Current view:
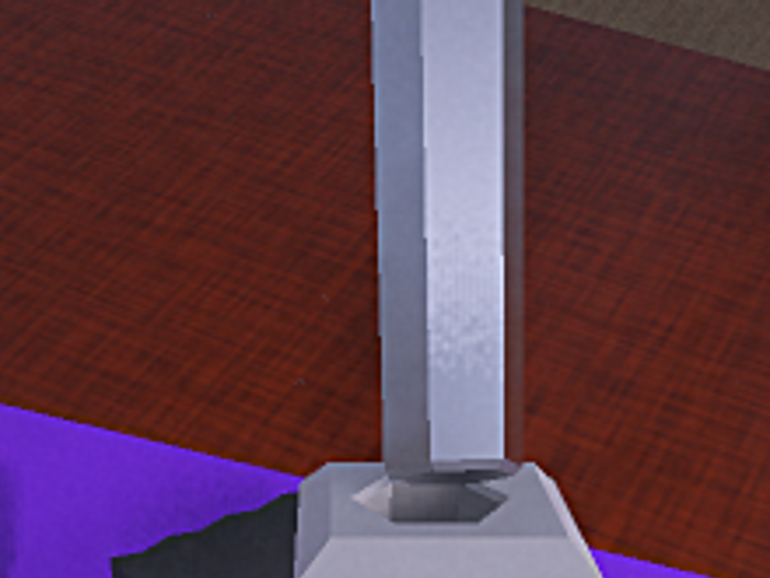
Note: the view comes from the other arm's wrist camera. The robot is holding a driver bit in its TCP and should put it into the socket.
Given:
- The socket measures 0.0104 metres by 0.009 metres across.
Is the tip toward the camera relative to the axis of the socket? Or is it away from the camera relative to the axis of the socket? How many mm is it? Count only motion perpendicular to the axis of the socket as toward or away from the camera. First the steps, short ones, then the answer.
Tip at (454, 478), socket at (430, 497)
Gap along the axis ≈ 1.8 mm
Pushed straight in, it lands at (452, 502)
Its miss has a component of 4.4 px toward the camera
Scale that way ≈ 4.86 px/mm
Offset = 4.4 / 4.86 = 0.9 mm
So: Toward, 0.9 mm
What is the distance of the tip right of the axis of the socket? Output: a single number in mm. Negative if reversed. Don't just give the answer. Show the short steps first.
Tip at (454, 478), socket at (430, 497)
Gap along the axis ≈ 1.8 mm
Pushed straight in, it lands at (452, 502)
Its miss has a component of 22.2 px right
Scale that way ≈ 14.03 px/mm
Offset = 22.2 / 14.03 = 1.6 mm
So: 1.6
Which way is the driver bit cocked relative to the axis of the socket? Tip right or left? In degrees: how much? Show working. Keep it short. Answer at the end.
Tip at (454, 478)
20 mm back along its center line: (449, 160)
If it were straight, that would be at (479, 133)
The difference has a component of 27.9 px left
At about 16.12 px/mm, that's 27.9 / 16.12 = 1.7 mm
Its back end leans asin(1.7 / 20) = 5° that way, so its tip points right
So: Right, 5 degrees
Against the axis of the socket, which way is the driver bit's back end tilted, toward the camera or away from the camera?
Away
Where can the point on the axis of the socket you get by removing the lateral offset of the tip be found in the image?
(432, 472)
